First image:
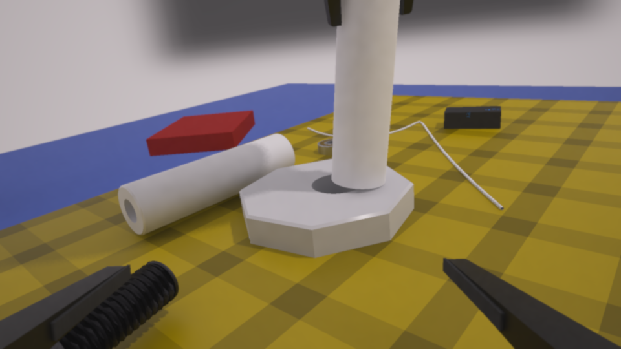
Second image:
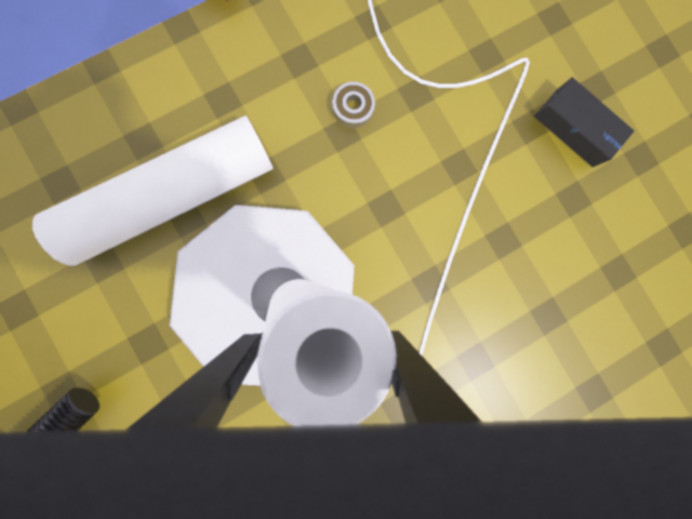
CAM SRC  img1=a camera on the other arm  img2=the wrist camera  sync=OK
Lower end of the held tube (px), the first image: (358, 179)
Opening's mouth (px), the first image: (338, 183)
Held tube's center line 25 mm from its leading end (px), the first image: (360, 141)
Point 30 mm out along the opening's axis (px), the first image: (334, 137)
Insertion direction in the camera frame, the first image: [0.10, 0.93, 0.34]
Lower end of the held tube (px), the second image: (299, 308)
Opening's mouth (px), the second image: (280, 296)
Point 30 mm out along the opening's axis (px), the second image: (273, 299)
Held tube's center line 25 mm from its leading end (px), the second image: (301, 313)
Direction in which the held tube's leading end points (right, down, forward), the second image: [-0.17, 0.05, 0.98]
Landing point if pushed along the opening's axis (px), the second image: (299, 308)
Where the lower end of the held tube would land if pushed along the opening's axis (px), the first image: (358, 182)
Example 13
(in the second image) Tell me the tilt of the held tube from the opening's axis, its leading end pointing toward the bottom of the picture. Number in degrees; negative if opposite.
-1
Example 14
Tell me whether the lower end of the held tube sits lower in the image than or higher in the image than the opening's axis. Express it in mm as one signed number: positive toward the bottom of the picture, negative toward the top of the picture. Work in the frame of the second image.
6.9
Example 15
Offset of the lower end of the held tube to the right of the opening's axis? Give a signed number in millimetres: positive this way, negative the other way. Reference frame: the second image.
10.9
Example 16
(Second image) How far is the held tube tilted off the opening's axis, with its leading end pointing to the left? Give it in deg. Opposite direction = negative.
7
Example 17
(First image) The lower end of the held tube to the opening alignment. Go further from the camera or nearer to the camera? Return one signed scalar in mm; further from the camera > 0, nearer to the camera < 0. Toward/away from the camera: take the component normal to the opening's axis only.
2.2
